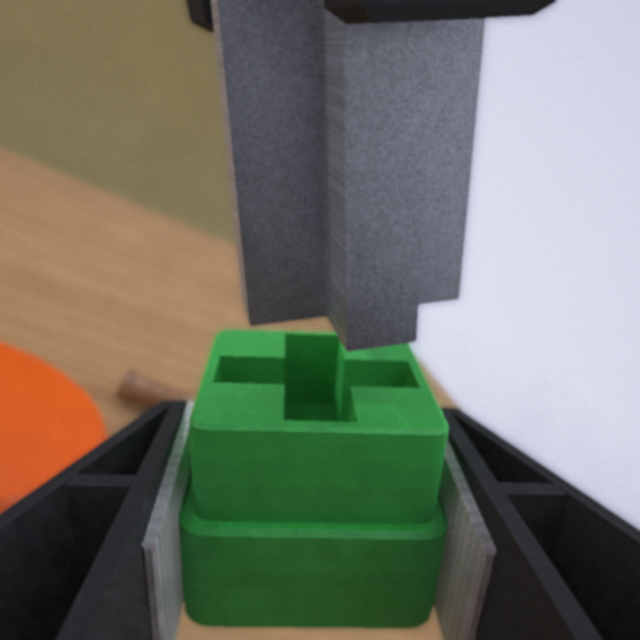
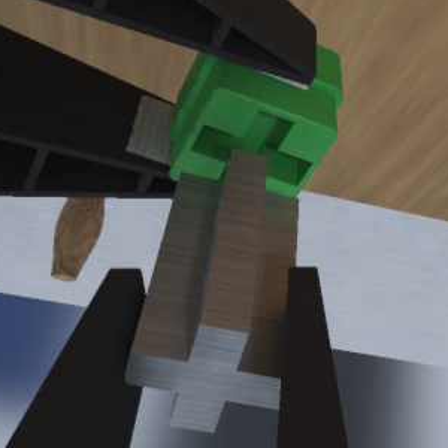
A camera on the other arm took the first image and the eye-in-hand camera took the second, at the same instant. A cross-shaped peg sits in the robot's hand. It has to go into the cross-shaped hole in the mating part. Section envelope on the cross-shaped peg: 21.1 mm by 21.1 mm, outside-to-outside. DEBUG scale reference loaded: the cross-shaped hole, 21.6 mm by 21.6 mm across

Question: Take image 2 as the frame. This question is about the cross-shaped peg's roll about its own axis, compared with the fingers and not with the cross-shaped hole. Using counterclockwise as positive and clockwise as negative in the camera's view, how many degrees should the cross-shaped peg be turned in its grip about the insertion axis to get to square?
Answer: +17°

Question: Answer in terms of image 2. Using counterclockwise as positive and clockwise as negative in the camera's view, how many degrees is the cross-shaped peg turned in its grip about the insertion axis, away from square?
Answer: -17°

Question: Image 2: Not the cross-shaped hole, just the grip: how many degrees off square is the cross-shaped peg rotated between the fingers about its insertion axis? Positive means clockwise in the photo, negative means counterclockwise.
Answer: 17°

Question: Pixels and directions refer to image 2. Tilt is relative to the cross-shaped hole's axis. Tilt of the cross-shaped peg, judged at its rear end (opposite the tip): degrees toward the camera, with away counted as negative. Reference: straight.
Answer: 6°

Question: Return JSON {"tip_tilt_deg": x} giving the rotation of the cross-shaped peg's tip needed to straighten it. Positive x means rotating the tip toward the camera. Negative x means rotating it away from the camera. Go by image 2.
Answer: {"tip_tilt_deg": 6}

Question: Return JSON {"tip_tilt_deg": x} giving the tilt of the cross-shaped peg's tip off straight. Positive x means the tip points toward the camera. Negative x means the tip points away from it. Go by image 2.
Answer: {"tip_tilt_deg": -6}

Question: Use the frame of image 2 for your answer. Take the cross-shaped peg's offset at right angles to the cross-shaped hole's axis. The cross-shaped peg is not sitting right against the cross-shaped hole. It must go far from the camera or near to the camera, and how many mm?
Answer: Near to the camera, by 2.3 mm.

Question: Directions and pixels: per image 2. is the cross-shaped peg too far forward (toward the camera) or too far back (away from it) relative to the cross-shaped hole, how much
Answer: too far back, 2.3 mm

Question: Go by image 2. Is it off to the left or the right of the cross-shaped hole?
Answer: left

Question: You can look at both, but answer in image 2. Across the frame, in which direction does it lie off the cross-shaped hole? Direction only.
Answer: left

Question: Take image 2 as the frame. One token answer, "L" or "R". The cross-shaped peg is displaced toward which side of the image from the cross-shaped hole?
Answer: L

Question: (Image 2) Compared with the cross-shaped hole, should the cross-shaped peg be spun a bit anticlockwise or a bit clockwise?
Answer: clockwise

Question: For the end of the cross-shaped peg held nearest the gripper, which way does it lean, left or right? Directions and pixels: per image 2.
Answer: left

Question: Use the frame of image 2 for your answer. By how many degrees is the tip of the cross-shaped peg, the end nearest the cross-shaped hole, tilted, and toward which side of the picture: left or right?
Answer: 2° to the right

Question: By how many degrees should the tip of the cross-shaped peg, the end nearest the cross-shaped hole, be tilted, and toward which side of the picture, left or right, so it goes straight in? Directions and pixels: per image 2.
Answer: 2° to the left
